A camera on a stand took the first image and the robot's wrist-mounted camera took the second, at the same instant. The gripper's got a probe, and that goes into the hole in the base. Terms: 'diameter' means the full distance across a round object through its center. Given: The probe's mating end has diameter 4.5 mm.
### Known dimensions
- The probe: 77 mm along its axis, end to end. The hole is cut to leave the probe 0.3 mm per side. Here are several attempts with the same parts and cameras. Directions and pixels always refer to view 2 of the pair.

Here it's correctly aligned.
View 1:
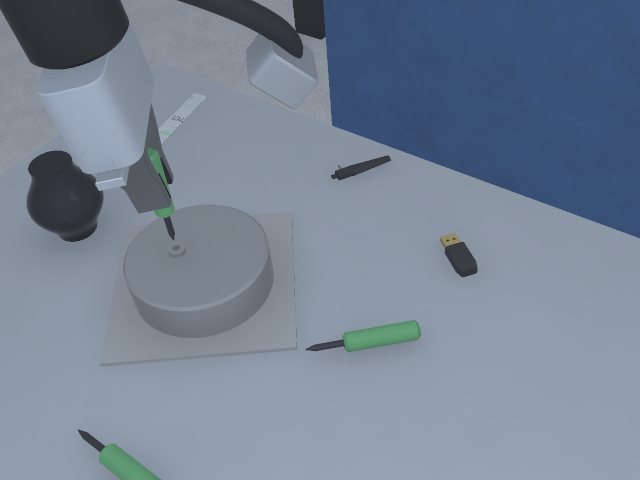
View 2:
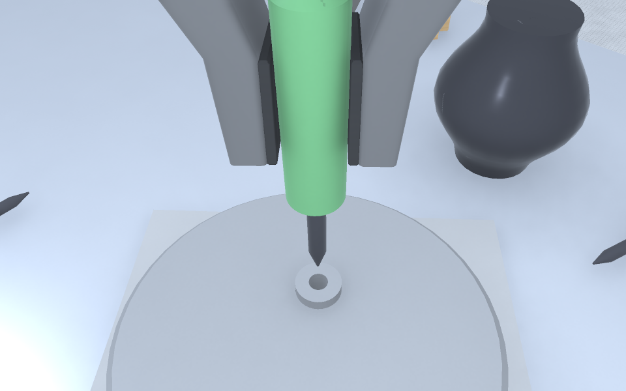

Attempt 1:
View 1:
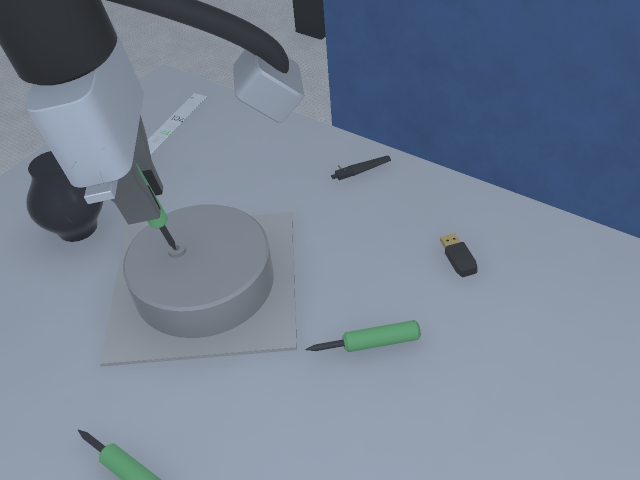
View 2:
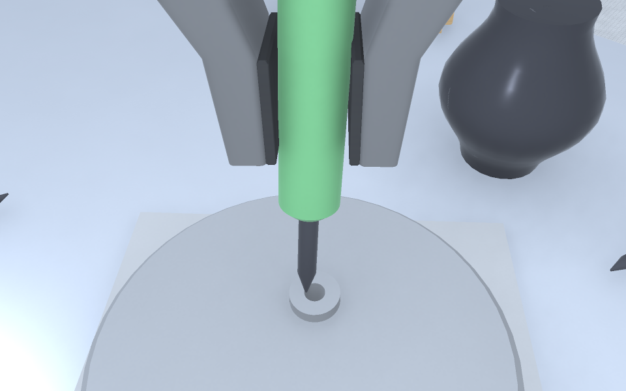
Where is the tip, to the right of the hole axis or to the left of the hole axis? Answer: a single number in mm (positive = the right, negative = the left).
-2.1
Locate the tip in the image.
(306, 291)
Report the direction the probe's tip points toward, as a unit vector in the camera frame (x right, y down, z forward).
[-0.03, 0.81, 0.58]

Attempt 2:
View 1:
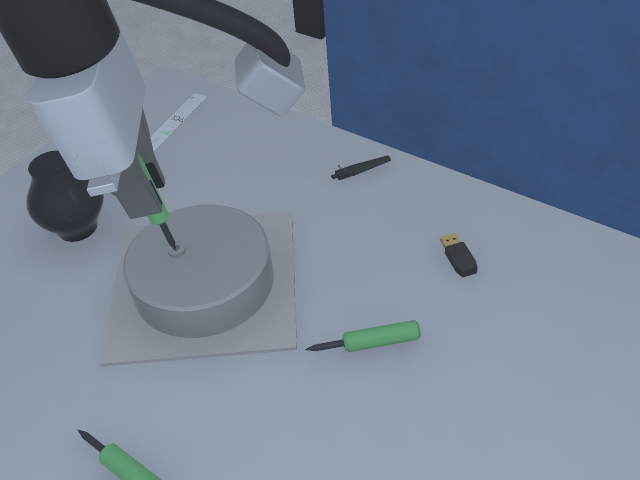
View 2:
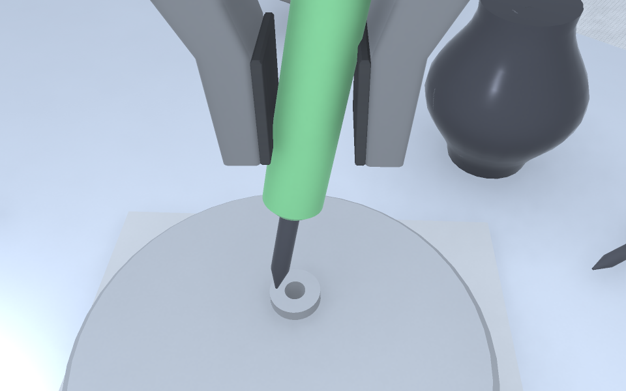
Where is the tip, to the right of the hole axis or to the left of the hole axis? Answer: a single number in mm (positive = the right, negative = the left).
-4.5
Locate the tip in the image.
(276, 287)
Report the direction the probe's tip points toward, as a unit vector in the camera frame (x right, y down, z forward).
[-0.17, 0.79, 0.59]

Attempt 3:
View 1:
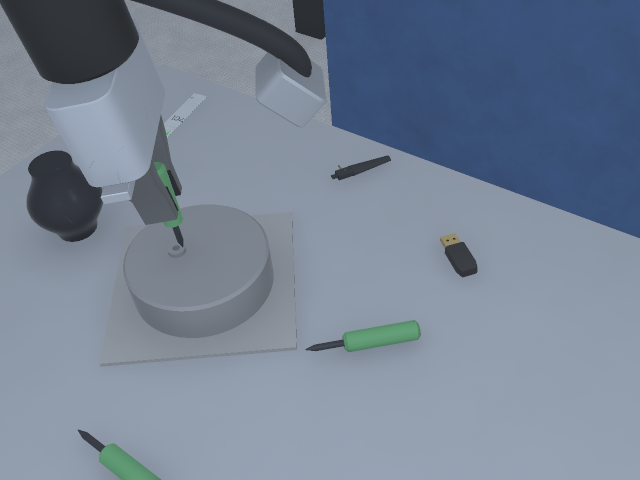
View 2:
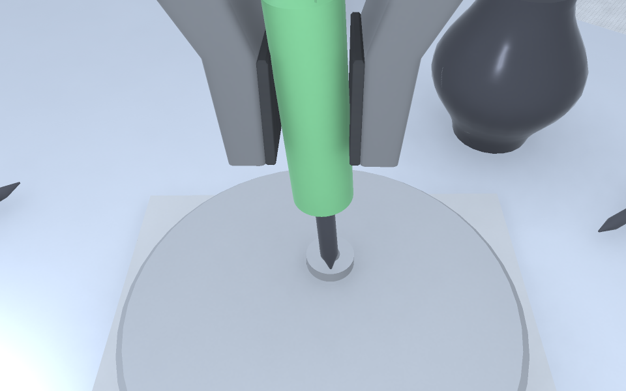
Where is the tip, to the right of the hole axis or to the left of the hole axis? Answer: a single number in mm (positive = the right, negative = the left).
0.2
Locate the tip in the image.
(330, 268)
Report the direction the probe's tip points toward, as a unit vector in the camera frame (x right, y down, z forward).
[0.08, 0.69, 0.72]

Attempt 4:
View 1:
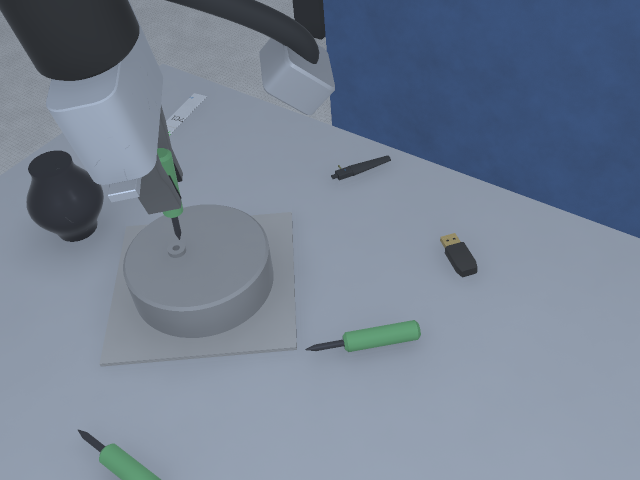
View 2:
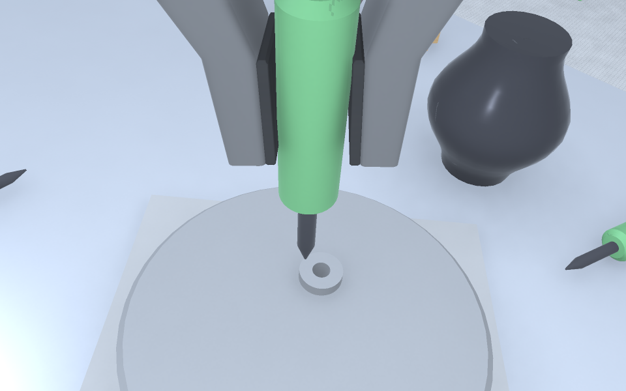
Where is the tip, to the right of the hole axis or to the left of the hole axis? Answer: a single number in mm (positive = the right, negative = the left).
-4.8
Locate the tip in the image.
(305, 258)
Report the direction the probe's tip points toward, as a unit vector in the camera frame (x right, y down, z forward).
[-0.04, 0.63, 0.77]
